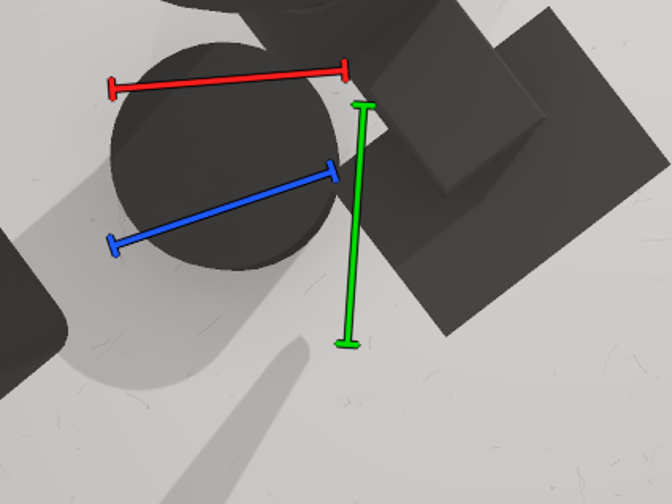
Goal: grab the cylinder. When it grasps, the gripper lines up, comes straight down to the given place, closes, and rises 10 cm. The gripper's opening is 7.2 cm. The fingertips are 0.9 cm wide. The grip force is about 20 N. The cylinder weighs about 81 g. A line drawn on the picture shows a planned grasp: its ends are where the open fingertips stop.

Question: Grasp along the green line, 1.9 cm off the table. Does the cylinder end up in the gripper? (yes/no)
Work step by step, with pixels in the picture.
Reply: Open fingertips: (347, 344) and (363, 105)
Way in: clear.
Between the pads: nothing. They close 0.2 cm to the side of it.
Answer: no
